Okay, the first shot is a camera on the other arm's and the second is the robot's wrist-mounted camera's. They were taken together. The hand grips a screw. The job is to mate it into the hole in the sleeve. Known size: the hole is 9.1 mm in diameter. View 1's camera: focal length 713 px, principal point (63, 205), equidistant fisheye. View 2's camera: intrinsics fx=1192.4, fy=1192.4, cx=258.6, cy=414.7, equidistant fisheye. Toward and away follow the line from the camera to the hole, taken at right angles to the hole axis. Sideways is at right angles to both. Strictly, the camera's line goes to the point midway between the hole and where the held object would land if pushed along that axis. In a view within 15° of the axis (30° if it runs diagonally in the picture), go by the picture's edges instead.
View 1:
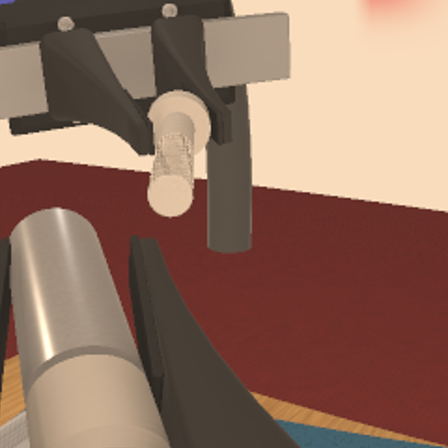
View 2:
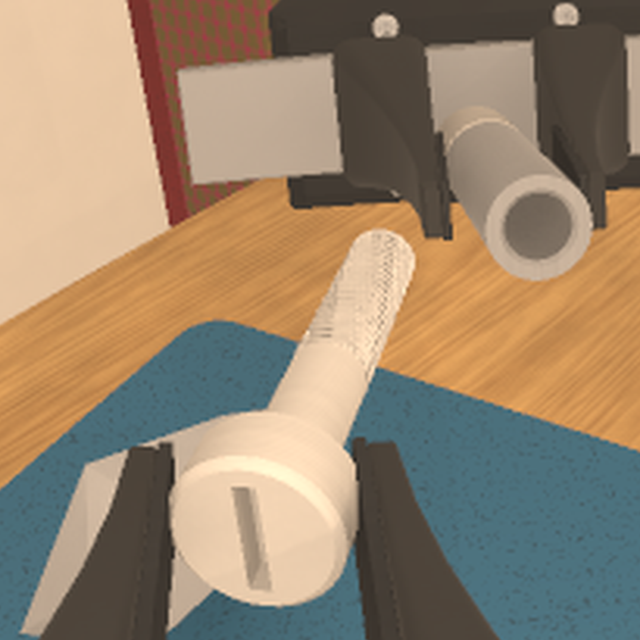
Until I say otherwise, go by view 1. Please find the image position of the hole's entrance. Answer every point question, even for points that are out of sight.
(53, 250)

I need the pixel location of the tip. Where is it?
(170, 196)

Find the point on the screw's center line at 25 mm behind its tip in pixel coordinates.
(175, 154)

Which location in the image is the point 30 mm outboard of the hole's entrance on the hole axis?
(35, 172)

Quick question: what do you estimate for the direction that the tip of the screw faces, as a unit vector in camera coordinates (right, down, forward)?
[-0.18, 0.35, -0.92]

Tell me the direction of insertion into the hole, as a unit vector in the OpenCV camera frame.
[0.13, 0.44, -0.89]

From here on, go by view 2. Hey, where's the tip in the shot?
(382, 258)

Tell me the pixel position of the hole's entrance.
(539, 228)

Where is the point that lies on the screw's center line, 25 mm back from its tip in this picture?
(334, 363)

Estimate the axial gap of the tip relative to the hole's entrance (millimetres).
11.6

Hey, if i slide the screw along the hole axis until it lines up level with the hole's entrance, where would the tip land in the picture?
(373, 230)

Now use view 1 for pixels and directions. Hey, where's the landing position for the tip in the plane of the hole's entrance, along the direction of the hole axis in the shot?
(189, 228)

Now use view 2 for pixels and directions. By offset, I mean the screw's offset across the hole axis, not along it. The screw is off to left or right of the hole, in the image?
Left

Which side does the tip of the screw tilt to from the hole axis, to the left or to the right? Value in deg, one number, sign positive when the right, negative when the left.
18

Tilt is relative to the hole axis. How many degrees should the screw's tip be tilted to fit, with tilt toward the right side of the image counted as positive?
-18°
